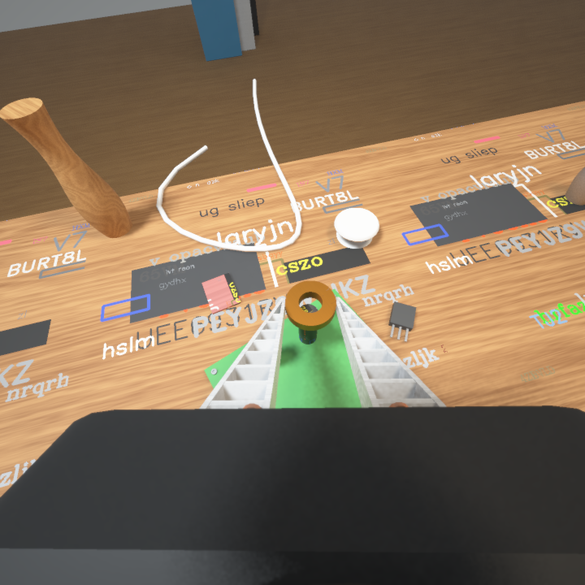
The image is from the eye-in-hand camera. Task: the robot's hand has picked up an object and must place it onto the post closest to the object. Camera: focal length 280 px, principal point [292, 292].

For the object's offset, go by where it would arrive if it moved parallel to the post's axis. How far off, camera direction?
2.0 mm too far from the camera.
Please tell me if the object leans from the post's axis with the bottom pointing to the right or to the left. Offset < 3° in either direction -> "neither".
neither
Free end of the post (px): [308, 313]
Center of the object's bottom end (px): [310, 307]
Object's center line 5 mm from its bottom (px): [310, 304]
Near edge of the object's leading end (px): [310, 330]
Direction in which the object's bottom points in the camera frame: [0.04, 0.51, 0.86]
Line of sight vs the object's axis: 27°
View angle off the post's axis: 26°
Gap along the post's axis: 3.3 mm
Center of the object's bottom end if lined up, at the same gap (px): [308, 310]
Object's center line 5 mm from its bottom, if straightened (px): [310, 304]
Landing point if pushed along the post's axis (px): [310, 310]
